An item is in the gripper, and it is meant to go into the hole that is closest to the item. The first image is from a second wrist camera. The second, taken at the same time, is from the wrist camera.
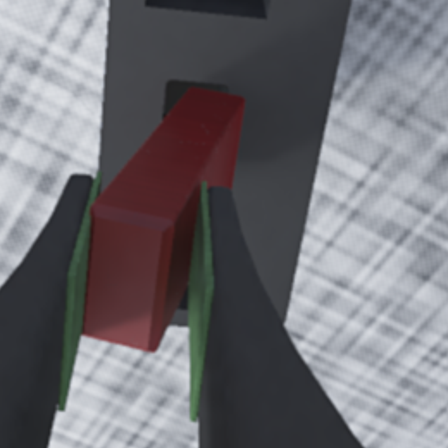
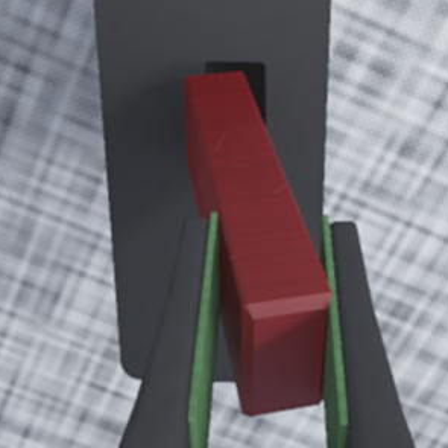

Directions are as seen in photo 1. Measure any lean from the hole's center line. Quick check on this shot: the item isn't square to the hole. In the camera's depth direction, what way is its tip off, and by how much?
Away from the camera, 11°

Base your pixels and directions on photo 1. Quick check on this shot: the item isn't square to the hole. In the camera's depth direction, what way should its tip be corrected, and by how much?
Toward the camera, 11°

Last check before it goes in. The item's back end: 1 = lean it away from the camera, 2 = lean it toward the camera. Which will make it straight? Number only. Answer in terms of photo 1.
1

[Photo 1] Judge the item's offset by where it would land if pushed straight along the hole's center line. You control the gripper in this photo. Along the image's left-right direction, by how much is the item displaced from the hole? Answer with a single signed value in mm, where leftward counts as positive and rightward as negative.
-3.8 mm

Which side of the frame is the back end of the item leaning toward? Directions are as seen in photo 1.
Left

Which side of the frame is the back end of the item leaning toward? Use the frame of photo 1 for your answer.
Left

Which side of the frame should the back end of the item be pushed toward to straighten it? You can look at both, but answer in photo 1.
Right
